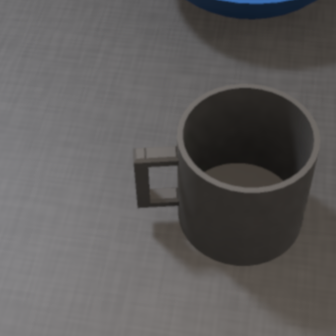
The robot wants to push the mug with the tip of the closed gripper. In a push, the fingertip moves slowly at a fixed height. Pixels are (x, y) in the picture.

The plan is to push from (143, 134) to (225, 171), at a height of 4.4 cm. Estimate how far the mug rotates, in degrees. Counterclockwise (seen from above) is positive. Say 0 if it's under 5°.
0
